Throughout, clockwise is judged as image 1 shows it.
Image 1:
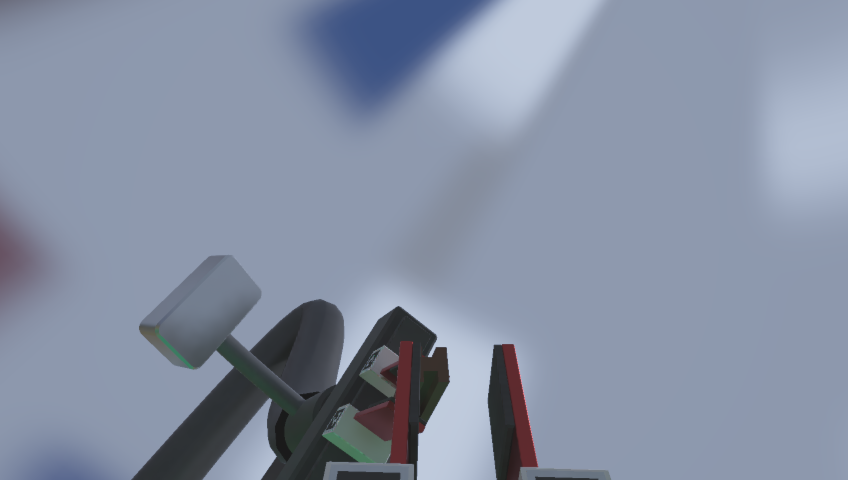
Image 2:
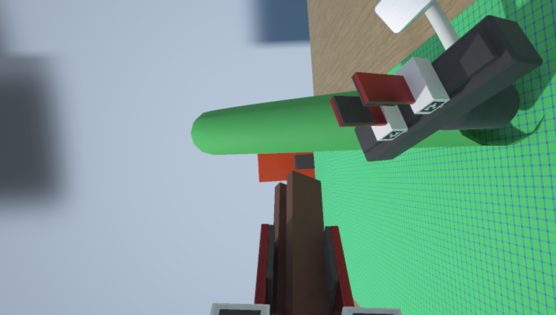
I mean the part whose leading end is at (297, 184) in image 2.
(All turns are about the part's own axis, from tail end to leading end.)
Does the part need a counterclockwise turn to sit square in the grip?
no
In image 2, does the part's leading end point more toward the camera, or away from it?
away
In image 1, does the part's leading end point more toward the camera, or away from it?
toward
